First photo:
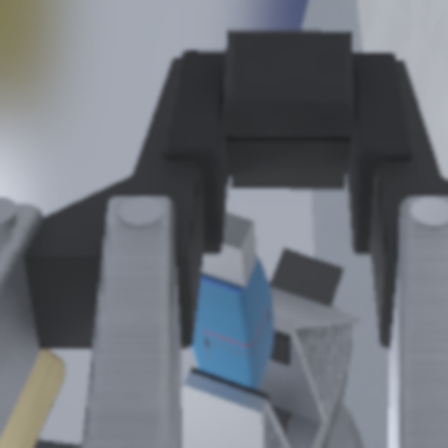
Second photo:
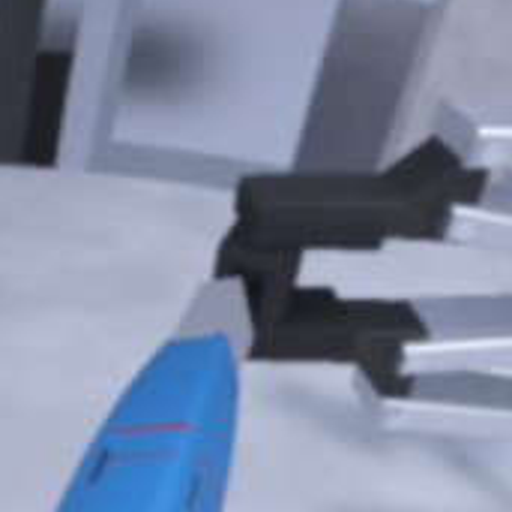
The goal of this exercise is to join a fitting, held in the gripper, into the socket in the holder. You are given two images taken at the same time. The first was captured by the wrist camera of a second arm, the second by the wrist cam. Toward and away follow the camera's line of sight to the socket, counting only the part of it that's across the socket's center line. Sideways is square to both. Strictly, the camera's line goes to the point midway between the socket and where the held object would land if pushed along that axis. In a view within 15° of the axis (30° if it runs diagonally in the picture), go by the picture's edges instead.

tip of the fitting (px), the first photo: (220, 226)
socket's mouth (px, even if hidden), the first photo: (288, 152)
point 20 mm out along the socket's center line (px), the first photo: (288, 207)
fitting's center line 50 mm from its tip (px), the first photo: (232, 332)
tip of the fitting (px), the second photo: (228, 308)
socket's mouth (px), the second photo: (244, 295)
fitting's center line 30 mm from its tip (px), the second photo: (172, 440)
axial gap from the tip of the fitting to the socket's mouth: 23 mm
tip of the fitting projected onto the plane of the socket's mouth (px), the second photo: (266, 241)
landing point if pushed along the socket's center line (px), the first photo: (211, 164)
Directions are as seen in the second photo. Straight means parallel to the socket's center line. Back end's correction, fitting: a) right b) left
b
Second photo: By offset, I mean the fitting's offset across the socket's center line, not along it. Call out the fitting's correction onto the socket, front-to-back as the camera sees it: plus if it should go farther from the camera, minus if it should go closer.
+11 mm
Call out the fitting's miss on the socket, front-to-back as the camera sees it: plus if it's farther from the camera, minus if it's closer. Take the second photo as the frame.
-11 mm
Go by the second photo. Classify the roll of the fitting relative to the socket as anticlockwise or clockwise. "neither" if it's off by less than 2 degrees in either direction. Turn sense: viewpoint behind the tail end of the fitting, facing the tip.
anticlockwise
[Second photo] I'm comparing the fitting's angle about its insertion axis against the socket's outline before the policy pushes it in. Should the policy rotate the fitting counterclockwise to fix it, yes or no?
No.
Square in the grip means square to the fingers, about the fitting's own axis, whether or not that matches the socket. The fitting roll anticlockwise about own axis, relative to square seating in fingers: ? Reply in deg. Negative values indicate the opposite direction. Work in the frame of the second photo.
0.0
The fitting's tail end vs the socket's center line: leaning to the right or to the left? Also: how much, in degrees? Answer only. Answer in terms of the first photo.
left, 0.2 degrees
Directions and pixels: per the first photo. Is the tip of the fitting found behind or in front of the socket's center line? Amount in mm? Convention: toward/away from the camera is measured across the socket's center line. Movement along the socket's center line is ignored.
in front, 1 mm
